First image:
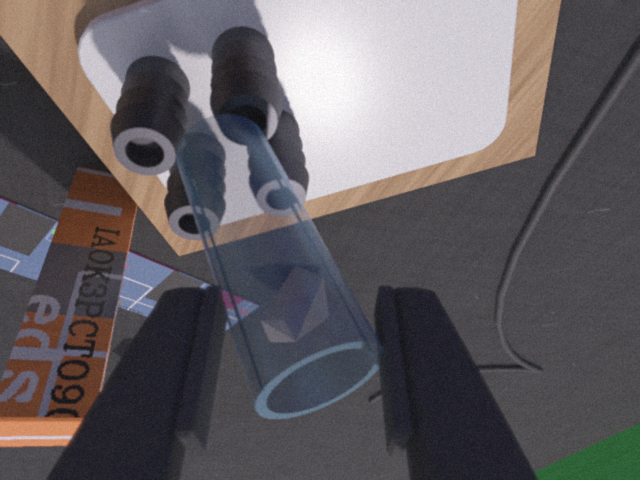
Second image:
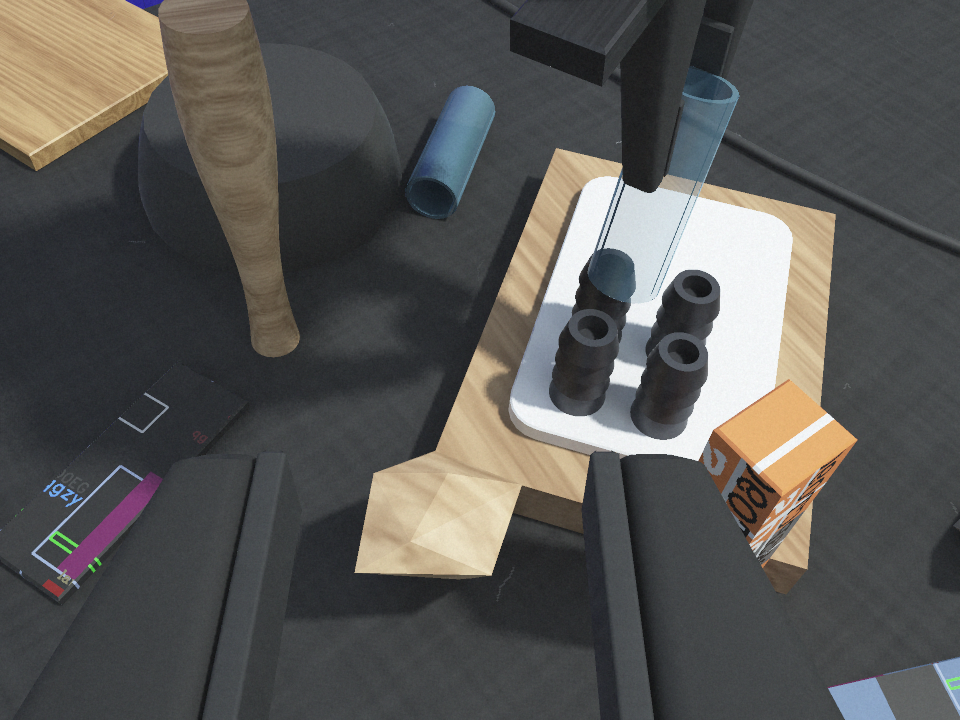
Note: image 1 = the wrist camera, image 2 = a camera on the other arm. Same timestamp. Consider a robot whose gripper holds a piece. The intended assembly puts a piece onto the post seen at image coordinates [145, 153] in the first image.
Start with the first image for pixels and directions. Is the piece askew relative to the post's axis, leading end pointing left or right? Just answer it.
left

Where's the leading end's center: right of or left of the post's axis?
right

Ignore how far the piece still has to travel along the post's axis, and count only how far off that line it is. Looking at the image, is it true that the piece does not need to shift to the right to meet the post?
Yes

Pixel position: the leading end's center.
(223, 153)

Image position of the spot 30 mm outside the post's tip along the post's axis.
(122, 264)

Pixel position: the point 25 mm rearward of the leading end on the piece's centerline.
(259, 237)

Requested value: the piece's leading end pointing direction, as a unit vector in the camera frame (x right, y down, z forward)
[-0.39, -0.70, 0.60]

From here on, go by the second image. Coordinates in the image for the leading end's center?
(623, 281)

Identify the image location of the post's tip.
(592, 327)

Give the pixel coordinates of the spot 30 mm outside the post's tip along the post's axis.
(613, 240)

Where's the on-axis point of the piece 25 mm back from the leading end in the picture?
(654, 196)

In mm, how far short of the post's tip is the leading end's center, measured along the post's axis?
2 mm

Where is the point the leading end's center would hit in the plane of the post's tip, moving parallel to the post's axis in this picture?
(621, 287)

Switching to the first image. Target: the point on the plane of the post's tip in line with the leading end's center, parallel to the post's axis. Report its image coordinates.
(223, 147)
